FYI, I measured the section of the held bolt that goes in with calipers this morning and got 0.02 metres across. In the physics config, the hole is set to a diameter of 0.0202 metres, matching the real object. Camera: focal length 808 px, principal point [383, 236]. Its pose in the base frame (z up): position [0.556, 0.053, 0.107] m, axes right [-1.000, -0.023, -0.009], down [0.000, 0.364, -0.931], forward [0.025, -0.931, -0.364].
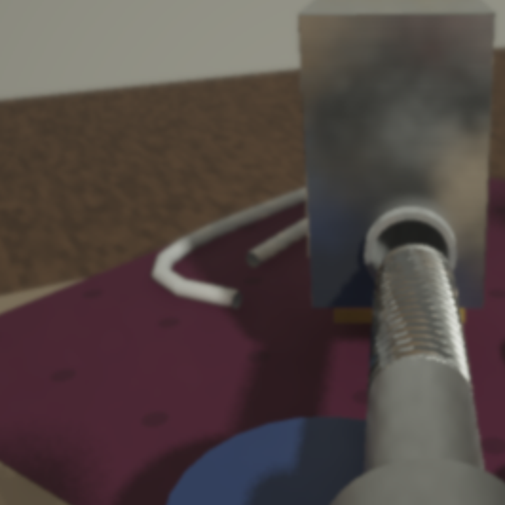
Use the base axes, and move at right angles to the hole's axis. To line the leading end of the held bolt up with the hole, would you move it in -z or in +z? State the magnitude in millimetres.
+z, 2 mm

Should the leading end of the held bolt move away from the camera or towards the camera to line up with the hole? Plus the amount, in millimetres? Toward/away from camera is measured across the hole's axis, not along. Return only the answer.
towards, 2 mm

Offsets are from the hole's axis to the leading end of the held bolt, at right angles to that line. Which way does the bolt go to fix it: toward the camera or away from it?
Toward the camera, 2 mm.

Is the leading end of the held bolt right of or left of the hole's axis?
right

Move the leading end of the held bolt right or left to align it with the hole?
left

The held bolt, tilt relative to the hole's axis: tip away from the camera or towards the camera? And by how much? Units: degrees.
0°

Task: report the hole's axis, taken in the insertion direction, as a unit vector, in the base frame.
[0.00, -1.00, 0.00]

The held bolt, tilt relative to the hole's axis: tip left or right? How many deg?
0°

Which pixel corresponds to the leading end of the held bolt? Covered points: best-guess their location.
[414, 279]

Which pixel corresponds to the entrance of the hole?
[410, 255]

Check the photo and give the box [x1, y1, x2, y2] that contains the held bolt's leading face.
[378, 245, 450, 312]

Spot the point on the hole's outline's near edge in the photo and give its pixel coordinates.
[409, 219]

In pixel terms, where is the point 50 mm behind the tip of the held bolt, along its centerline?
[419, 386]

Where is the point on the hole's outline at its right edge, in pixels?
[449, 254]

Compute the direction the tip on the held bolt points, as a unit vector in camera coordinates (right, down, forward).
[0.02, -0.36, 0.93]

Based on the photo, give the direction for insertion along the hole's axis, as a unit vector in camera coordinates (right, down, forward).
[0.02, -0.36, 0.93]

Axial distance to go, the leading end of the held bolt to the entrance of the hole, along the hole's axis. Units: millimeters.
12 mm

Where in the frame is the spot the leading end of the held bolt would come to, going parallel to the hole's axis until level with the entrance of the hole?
[413, 261]

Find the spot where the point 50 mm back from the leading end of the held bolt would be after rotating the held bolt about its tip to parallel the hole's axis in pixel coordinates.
[417, 387]

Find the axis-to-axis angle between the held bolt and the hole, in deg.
1°
